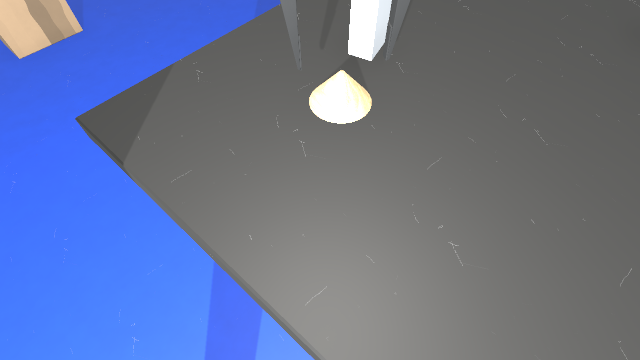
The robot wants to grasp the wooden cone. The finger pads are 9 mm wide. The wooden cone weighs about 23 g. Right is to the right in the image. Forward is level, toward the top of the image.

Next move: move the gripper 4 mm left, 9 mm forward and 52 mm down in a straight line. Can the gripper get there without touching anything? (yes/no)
no
